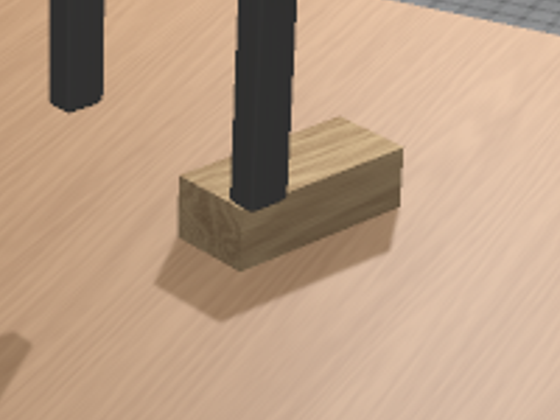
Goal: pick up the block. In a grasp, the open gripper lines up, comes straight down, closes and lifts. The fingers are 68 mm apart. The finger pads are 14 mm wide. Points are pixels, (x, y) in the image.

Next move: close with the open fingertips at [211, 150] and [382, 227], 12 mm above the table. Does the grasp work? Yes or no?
Yes
